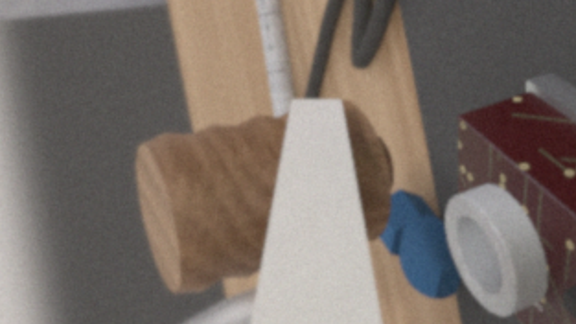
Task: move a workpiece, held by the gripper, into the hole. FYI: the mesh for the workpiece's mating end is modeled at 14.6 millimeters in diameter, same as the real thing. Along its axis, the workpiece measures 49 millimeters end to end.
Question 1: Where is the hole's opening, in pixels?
(477, 255)

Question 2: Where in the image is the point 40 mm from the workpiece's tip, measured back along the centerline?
(201, 207)

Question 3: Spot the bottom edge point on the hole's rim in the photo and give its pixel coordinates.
(492, 294)

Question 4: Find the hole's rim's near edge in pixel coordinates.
(495, 252)

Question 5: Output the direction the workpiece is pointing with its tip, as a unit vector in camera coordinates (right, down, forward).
[0.89, -0.19, 0.41]

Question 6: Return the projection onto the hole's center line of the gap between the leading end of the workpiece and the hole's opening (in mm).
9.4 mm

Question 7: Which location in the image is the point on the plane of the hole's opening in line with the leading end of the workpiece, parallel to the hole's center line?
(415, 150)

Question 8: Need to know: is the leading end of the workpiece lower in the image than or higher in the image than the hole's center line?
higher

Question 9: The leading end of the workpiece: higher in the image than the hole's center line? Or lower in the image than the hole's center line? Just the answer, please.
higher

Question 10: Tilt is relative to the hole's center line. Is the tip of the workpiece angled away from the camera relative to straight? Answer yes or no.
yes

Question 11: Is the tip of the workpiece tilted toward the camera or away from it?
away

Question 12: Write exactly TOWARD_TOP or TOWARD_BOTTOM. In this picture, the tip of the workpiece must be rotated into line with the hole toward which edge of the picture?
TOWARD_TOP

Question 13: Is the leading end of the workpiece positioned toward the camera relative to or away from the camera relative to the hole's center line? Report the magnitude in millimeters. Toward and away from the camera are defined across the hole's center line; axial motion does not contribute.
away, 10.6 mm

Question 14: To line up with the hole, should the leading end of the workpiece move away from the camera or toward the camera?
toward
